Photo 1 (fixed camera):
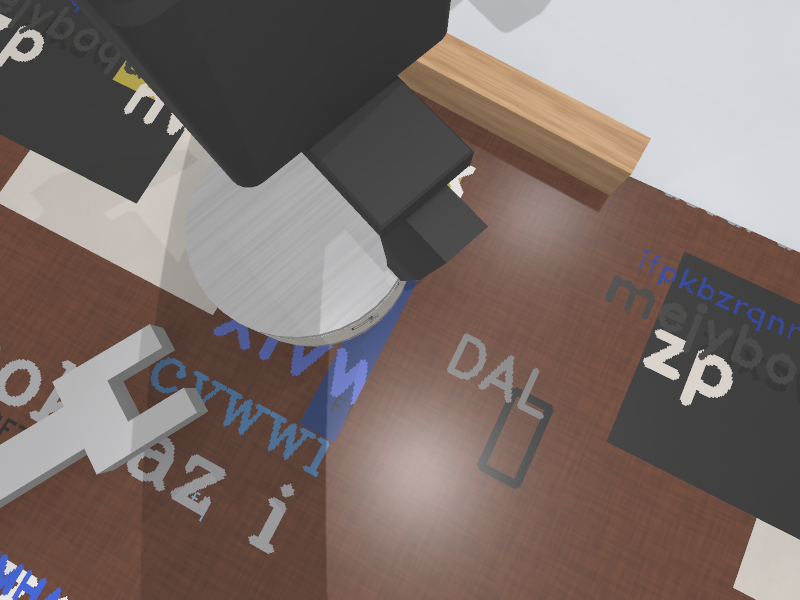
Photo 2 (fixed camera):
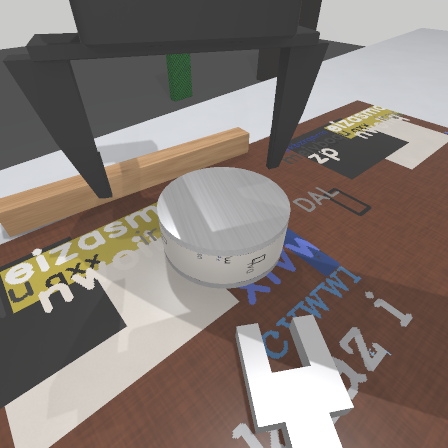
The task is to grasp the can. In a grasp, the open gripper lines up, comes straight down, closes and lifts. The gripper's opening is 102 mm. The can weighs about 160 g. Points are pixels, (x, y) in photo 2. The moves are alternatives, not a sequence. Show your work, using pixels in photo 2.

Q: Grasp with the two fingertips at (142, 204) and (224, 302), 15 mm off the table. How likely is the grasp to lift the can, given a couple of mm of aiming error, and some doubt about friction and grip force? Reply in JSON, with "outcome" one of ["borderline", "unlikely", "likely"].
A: Way in: clear.
The fingers overlap it by 20 mm from their tips.
They meet a corner or a slope.
That's too steep for friction to hold.
Answer: {"outcome": "unlikely"}

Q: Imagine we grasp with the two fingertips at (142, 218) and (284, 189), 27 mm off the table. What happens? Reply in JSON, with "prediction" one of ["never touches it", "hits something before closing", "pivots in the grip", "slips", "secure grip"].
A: Way in: clear.
The fingers overlap it by 8 mm from their tips.
Width at the pads: 83 mm
Once gripped, the pads press on it about 5° from head-on.
Weight: about 160 g
Center of mass: (223, 221), 9 mm horizontally from the middle of where it's gripped
The pads can hold that.
Answer: {"prediction": "secure grip"}

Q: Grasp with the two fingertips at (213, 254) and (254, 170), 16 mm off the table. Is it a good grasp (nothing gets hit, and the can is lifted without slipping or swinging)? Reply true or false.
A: Way in: a finger hits the can at (210, 232).
Answer: false

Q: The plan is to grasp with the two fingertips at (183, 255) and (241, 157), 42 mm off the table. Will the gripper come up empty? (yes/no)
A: Way in: clear.
Between the pads: nothing. They close 7 mm short of it.
Answer: yes

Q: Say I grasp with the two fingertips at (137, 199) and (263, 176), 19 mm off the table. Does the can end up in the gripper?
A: Way in: clear.
The fingers overlap it by 16 mm from their tips.
They only catch its edge, so the first finger pushes it aside.
Answer: No.
